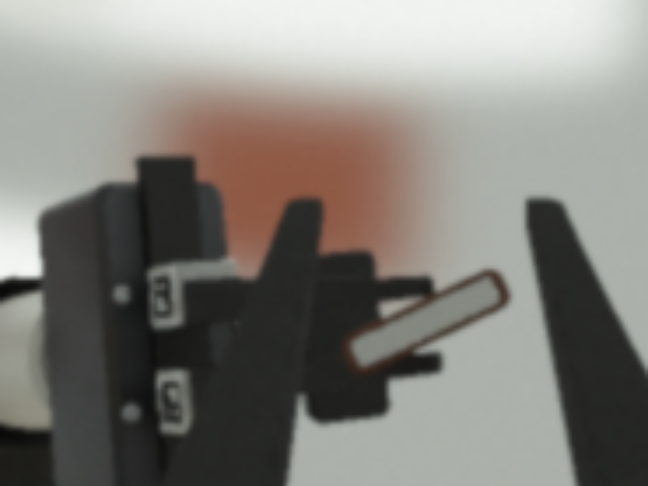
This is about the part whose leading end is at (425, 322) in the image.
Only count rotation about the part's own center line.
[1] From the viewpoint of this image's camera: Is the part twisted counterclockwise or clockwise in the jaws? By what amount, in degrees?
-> Counterclockwise, 19 degrees

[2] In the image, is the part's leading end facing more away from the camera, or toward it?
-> Toward

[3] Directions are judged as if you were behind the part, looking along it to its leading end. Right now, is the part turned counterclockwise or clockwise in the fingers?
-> Clockwise

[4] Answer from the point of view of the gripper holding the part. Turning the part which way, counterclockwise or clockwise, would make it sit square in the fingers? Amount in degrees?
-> Counterclockwise, 19 degrees

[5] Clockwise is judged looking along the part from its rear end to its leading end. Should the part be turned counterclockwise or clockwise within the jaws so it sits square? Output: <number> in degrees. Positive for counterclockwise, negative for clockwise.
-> +19
